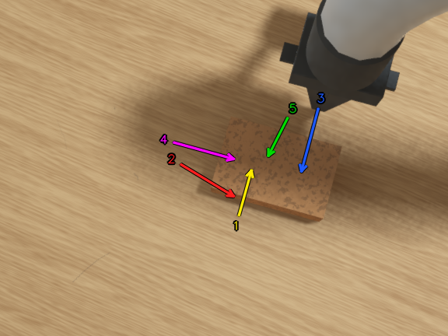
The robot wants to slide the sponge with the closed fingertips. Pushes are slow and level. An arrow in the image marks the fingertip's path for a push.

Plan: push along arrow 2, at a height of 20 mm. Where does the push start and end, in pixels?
From (181, 164) to (233, 196)

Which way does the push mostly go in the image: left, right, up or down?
right

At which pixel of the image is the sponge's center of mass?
(275, 169)

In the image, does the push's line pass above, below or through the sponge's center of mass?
Below it

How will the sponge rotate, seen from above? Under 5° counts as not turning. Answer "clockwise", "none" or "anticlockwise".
anticlockwise
